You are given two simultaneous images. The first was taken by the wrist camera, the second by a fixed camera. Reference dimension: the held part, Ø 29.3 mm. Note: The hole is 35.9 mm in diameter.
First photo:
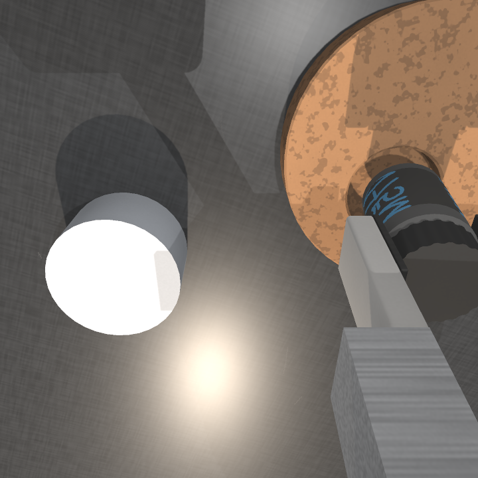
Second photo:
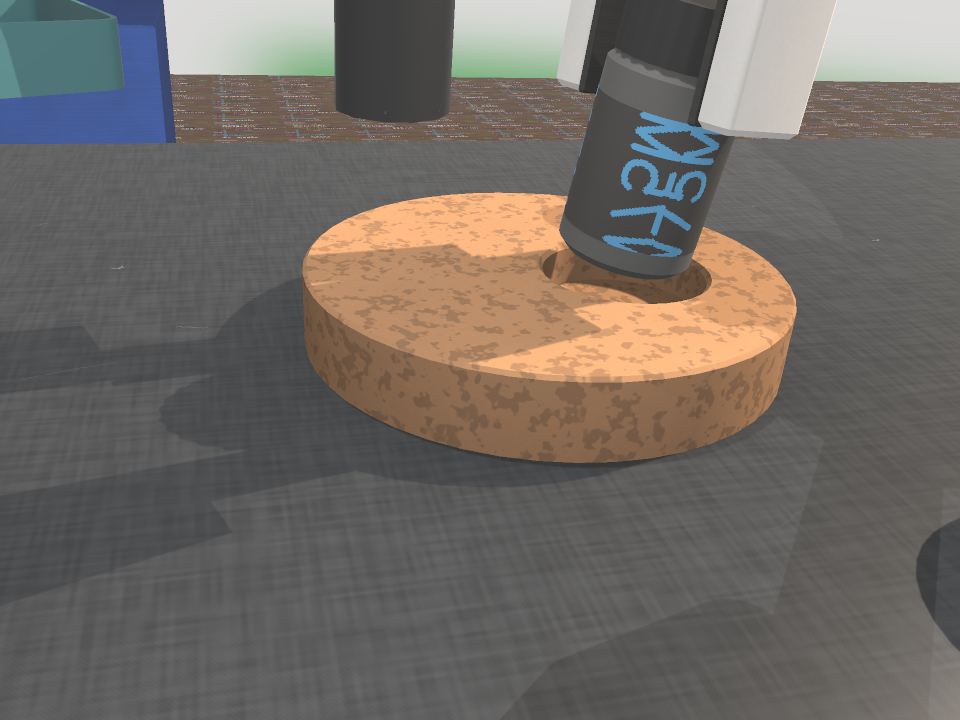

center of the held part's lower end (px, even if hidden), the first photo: (401, 197)
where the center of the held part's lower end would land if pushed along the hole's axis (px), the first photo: (398, 194)
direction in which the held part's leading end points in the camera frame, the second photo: [-0.21, 0.85, 0.48]
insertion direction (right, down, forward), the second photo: [-0.06, 0.89, 0.46]
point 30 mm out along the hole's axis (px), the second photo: (643, 132)
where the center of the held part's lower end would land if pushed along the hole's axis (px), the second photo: (619, 266)
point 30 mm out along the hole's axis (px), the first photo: (424, 226)
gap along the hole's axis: 3 mm
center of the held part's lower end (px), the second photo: (621, 253)
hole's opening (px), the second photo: (624, 269)
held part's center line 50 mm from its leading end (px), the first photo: (435, 276)
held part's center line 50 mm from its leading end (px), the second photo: (695, 19)

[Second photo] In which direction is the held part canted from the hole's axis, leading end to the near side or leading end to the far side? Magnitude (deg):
far side, 1°
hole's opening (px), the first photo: (394, 194)

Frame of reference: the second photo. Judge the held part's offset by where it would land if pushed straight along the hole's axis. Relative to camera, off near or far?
Far
